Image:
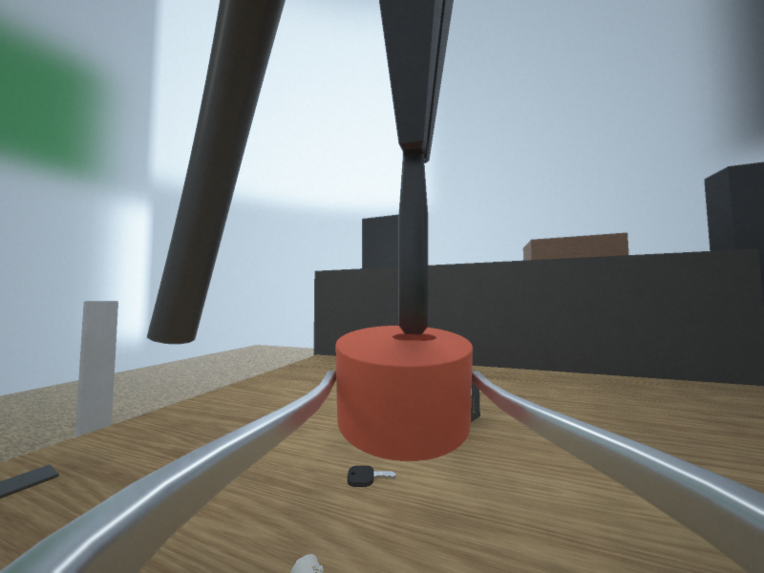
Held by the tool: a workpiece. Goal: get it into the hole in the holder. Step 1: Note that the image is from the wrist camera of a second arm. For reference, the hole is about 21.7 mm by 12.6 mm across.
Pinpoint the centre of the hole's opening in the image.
(414, 337)
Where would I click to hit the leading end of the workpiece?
(413, 333)
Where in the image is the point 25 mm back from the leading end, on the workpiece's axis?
(413, 282)
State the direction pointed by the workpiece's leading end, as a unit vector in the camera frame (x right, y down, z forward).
[0.00, 1.00, 0.02]
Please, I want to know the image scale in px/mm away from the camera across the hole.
0.5
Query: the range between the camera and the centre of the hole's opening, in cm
13.4 cm
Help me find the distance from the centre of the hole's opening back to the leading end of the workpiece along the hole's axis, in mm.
2.3
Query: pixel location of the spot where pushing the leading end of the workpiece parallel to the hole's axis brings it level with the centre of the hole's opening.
(413, 338)
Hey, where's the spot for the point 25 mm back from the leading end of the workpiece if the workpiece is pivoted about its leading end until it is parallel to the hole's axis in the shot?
(413, 283)
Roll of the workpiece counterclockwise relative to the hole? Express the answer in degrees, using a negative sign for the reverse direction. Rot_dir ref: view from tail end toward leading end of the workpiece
-14
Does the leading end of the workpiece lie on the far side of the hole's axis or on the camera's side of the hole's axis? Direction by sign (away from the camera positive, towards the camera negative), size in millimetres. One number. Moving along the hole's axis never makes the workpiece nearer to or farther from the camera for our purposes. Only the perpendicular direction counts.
-2.5
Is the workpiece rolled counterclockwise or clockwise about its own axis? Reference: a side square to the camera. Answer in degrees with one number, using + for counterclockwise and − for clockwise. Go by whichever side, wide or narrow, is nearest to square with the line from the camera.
-9
